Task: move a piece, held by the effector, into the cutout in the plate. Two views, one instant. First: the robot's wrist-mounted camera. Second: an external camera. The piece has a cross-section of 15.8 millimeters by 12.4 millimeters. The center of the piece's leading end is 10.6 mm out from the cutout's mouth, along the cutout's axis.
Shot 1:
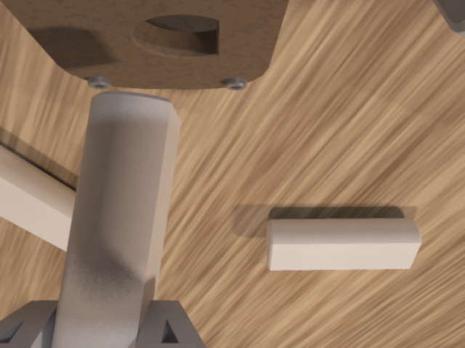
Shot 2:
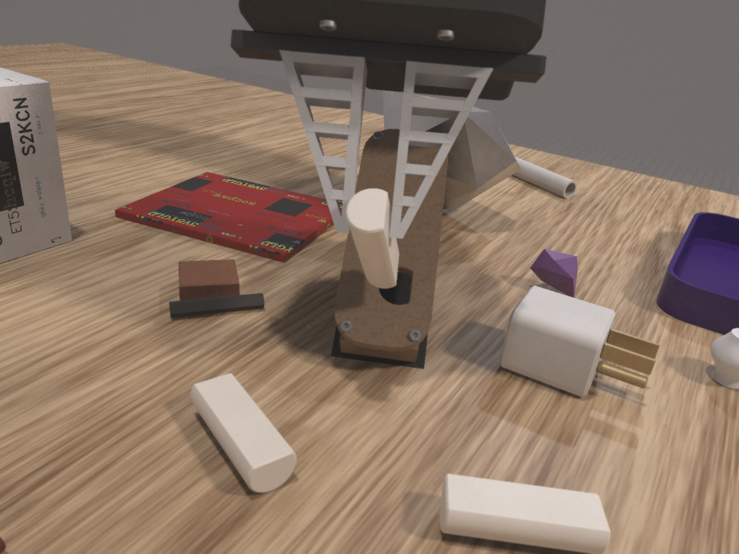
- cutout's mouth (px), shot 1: (186, 39)
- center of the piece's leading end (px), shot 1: (147, 105)
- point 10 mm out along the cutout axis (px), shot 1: (185, 102)
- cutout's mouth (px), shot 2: (398, 285)
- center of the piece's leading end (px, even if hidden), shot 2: (385, 269)
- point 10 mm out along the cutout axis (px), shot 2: (400, 274)
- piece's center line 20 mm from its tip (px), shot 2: (379, 244)
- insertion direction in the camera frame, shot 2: [-0.01, 0.44, 0.90]
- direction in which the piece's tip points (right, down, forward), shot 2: [0.13, 0.41, 0.90]
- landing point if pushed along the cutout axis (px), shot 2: (384, 281)
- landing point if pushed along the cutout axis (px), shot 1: (148, 36)
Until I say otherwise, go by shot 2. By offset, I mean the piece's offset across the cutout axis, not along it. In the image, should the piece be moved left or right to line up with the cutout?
Right
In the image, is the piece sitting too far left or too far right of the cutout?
Left
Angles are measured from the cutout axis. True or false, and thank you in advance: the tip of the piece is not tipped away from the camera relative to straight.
False
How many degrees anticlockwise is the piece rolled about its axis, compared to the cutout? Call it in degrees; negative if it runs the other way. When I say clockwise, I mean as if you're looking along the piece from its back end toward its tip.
2
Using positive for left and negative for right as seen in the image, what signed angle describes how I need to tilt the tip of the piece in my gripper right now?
8°
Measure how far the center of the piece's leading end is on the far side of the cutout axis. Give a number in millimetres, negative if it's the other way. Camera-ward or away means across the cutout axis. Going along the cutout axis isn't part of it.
1.0
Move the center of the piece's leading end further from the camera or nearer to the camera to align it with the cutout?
nearer
